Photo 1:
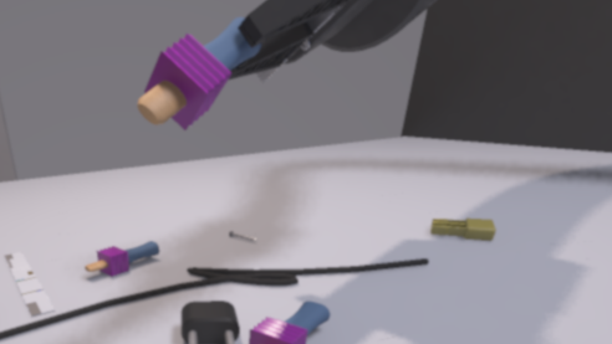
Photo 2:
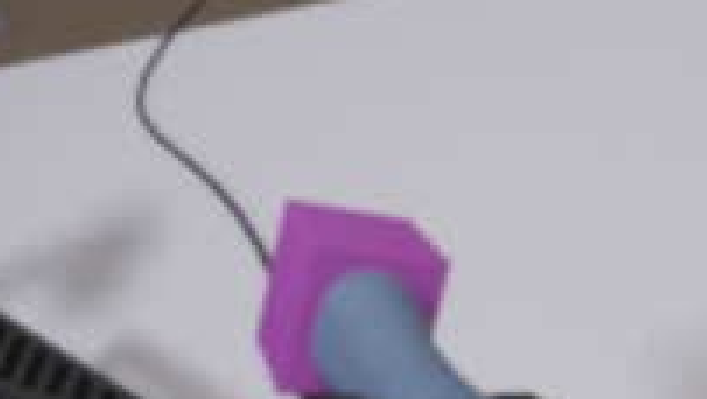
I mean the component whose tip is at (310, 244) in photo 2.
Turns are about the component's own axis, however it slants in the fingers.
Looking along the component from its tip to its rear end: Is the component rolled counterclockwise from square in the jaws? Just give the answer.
yes

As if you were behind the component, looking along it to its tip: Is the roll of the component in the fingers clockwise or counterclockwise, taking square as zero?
clockwise

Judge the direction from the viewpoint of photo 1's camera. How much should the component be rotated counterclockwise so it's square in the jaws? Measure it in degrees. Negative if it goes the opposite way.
-8.9
